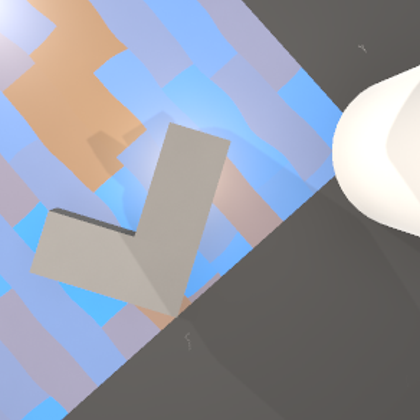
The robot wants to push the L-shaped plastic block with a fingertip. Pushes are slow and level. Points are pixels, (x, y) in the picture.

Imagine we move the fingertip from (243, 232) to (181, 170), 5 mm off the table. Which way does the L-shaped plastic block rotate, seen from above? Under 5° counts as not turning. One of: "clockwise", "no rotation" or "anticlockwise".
anticlockwise
